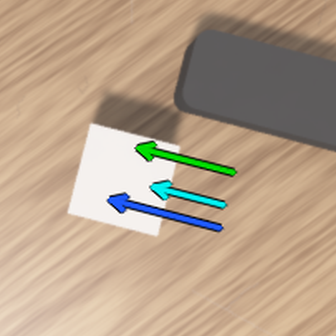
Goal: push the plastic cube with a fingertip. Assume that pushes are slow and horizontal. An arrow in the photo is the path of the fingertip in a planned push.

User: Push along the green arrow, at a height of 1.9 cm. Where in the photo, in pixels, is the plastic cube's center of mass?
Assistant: [121, 177]

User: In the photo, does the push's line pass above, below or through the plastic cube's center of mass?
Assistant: Above it

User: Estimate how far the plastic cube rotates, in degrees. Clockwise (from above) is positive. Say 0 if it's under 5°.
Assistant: -27
